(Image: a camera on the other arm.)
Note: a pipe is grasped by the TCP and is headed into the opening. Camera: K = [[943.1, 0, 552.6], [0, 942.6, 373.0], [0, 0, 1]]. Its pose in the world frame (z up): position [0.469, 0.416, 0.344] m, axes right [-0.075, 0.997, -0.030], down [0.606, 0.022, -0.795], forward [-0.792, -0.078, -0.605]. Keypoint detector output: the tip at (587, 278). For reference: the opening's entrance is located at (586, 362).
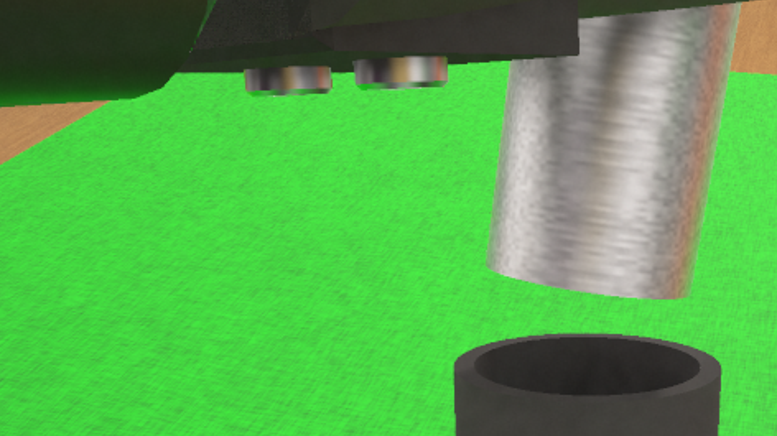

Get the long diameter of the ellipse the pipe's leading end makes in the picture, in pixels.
207 px
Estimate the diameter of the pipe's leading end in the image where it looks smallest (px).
26 px
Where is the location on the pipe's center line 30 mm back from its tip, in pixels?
(622, 45)
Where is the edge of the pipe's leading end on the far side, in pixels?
(587, 266)
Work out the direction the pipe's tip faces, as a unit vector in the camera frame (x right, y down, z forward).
[-0.14, 0.96, 0.23]
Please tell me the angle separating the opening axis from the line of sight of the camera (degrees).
75.1°
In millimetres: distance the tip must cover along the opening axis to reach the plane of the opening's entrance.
12.5 mm
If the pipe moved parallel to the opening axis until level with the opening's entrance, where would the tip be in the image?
(586, 367)
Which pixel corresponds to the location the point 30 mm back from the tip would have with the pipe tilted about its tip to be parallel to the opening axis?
(590, 41)
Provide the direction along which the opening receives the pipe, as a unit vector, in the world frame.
[0.37, 0.00, -0.93]
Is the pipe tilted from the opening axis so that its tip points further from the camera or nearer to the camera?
Nearer
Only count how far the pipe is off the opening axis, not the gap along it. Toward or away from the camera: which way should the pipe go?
Away from the camera
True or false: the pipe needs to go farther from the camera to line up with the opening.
True
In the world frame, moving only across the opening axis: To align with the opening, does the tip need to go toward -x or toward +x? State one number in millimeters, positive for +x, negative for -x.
-2.4
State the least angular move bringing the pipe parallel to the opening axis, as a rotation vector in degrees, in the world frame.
[7, 3, 3]
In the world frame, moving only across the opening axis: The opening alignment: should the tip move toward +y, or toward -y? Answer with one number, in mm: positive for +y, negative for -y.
-0.1
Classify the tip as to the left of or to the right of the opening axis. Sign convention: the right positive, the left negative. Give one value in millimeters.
0.0
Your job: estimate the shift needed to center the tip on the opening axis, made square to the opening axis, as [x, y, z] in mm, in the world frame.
[-2.4, -0.1, -1.0]
